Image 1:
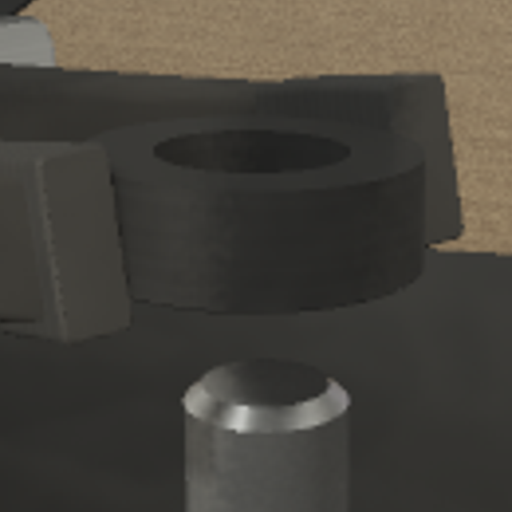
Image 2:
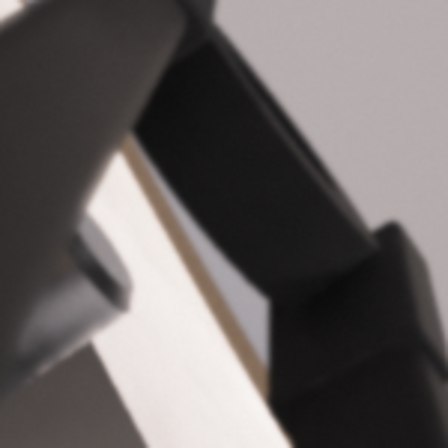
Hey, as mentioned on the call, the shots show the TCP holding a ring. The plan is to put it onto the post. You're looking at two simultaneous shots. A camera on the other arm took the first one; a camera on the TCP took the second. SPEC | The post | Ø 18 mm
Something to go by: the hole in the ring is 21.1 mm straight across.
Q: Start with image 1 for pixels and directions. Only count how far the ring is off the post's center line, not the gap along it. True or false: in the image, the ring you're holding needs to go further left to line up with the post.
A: False
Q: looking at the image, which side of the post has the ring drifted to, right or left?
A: left
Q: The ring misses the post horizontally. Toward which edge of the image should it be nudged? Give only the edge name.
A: right
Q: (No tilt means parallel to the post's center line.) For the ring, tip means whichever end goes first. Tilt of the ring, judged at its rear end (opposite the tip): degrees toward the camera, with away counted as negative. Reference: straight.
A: -3.5°
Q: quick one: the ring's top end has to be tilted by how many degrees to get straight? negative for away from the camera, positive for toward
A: +3.5°
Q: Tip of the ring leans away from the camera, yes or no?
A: No
